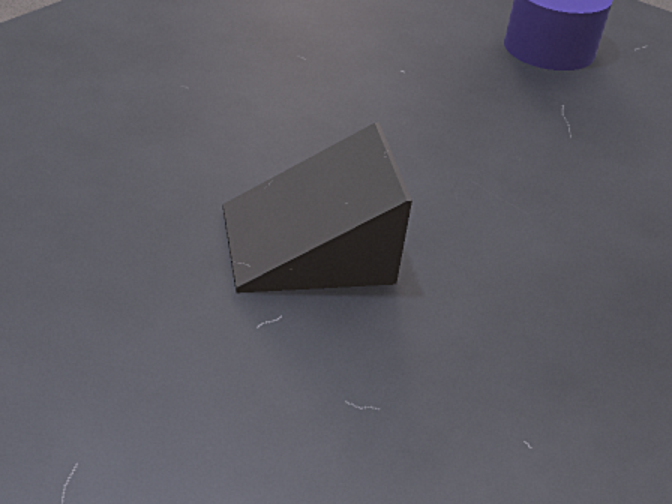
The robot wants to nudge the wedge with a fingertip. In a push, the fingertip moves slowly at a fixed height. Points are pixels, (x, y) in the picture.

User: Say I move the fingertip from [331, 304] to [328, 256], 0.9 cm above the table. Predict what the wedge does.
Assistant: It slides along with almost no turn.
